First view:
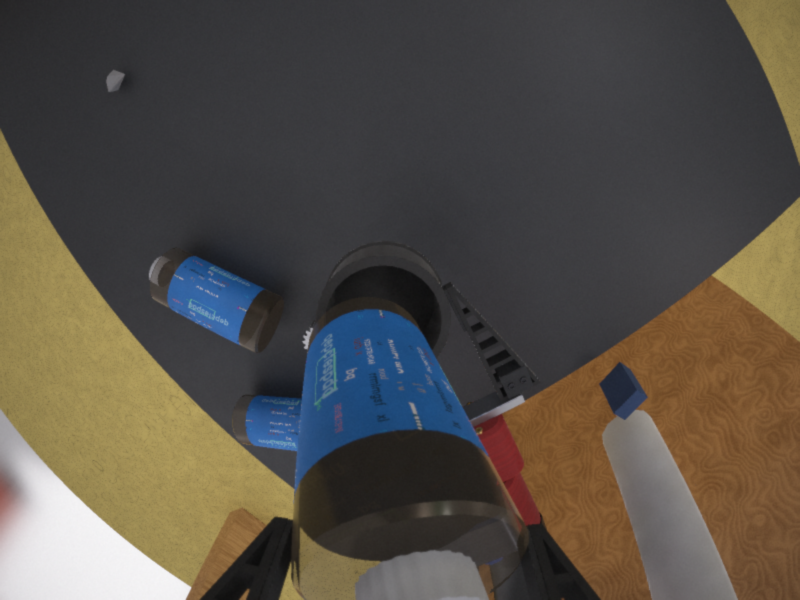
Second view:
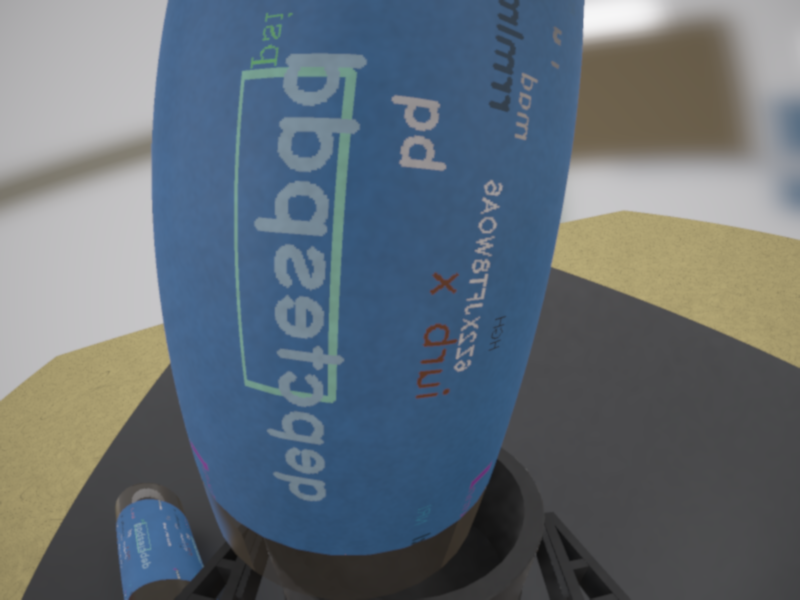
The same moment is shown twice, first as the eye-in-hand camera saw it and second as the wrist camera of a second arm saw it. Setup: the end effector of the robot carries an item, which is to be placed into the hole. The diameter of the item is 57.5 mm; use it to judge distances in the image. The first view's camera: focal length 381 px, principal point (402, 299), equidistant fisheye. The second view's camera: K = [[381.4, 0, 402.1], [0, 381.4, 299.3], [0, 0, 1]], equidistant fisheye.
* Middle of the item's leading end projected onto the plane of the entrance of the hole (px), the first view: (366, 343)
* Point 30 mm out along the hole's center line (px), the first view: (382, 347)
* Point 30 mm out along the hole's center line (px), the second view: (402, 393)
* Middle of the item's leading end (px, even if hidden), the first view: (365, 350)

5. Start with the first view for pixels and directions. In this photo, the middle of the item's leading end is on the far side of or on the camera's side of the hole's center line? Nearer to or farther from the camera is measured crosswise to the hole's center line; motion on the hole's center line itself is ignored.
Far side
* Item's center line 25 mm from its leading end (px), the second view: (345, 398)
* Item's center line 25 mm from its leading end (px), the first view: (370, 375)

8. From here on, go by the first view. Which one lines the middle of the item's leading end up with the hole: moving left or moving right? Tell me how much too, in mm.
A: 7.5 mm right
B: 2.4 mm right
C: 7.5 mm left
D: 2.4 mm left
A

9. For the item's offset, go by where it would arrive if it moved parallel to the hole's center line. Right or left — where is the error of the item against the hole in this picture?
Left
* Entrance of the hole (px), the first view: (383, 323)

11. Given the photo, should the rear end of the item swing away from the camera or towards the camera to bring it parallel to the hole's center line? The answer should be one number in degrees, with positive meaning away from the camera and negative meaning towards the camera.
-1
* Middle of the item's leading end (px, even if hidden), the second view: (343, 486)
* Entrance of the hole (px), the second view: (402, 496)
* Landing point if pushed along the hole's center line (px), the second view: (346, 512)
